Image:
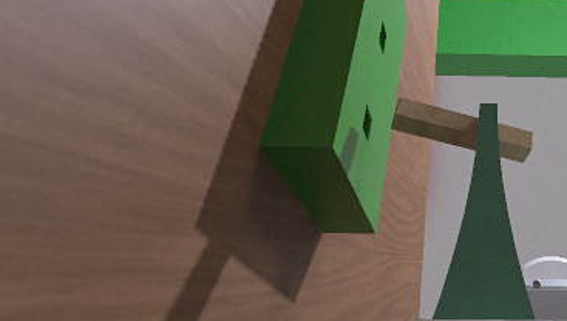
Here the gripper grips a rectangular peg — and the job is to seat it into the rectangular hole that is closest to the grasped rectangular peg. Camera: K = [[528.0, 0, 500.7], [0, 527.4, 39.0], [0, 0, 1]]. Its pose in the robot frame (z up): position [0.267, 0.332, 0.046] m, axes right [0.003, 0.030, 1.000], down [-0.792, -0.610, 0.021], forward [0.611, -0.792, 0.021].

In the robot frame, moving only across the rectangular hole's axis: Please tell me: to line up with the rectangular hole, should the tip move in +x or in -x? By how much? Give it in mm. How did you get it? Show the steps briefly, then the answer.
Move down in the image ≈ 2.9 mm, along [-0.88, -0.48, 0.00]
Move away from the camera ≈ 3.3 mm, along [0.48, -0.88, 0.00]
x: 2.9 × -0.88 + 3.3 × 0.48 = -1.0 mm
So: -x, 1.0 mm
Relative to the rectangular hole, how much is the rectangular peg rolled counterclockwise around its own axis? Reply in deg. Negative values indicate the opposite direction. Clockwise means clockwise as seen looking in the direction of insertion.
-7
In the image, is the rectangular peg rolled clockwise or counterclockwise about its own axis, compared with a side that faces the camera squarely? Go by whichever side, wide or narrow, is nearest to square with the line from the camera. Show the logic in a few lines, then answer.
Across its tip, its midline runs from [392, 121] to [397, 105]
Square to the camera, that would run from [391, 123] to [397, 103]
So it's rolled about 36° clockwise
So: Clockwise
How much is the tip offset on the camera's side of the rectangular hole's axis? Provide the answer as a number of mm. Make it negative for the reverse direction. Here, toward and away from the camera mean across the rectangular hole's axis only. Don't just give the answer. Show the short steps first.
Tip at [394, 113], rectangular hole at [367, 123]
Gap along the axis ≈ 7.4 mm
Pushed straight in, it lands at [365, 112]
Its miss has a component of 2.9 px toward the camera
Scale that way ≈ 0.89 px/mm
Offset = 2.9 / 0.89 = 3.3 mm
So: 3.3
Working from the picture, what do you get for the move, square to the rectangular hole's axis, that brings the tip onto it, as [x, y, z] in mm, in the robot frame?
[-0.9, -4.3, 0.0]
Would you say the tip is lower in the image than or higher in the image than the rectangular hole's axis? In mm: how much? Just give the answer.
Higher, 2.9 mm
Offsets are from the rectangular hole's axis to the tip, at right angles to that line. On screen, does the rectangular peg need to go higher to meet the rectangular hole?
No
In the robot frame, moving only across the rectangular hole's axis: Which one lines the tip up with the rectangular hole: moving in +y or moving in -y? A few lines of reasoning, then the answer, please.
Move down in the image ≈ 2.9 mm, along [-0.88, -0.48, 0.00]
Move away from the camera ≈ 3.3 mm, along [0.48, -0.88, 0.00]
y: 2.9 × -0.48 + 3.3 × -0.88 = -4.3 mm
So: -y
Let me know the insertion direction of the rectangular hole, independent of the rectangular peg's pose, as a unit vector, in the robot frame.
[0.00, 0.00, -1.00]
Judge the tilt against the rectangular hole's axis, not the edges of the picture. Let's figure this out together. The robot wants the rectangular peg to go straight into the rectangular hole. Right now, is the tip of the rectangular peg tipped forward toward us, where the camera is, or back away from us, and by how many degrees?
Forward toward us, 9 degrees.
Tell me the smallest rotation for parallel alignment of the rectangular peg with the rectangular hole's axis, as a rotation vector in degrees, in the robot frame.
[-14, 8, 0]
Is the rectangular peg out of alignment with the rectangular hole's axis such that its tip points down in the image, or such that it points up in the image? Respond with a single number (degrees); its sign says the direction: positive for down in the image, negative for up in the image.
-13
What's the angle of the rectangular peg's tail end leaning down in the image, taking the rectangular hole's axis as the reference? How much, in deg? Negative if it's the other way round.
13
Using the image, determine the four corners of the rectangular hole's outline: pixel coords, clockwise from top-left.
[366, 105], [371, 120], [368, 141], [362, 127]
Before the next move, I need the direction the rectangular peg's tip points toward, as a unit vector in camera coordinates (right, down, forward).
[-0.95, -0.27, -0.13]
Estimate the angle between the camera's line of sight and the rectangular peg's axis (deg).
89°
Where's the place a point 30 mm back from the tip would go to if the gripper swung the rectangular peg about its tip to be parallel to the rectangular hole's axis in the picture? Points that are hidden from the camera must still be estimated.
[512, 115]
